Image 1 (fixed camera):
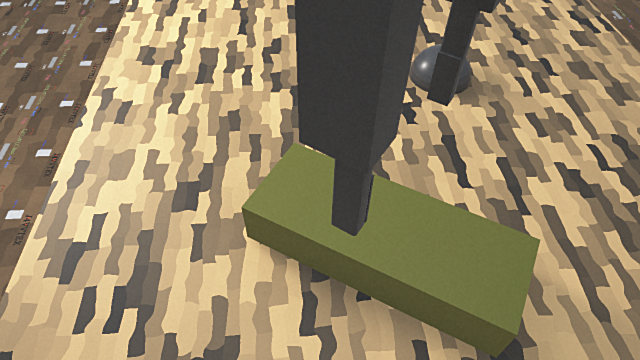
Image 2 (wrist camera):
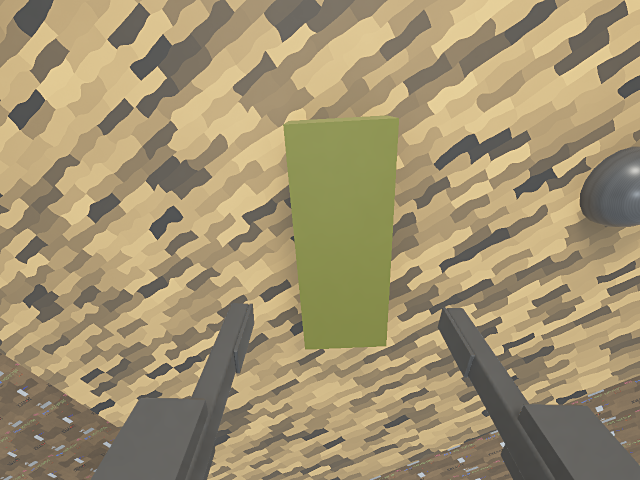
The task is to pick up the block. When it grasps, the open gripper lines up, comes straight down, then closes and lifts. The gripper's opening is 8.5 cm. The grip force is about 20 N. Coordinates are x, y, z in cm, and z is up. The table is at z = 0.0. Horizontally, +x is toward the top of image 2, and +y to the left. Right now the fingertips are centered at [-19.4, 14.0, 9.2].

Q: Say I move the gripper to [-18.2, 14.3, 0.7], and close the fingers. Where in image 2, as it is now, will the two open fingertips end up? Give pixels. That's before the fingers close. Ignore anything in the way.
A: [271, 221] and [393, 224]

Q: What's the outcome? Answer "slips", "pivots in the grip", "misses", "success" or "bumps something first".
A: success
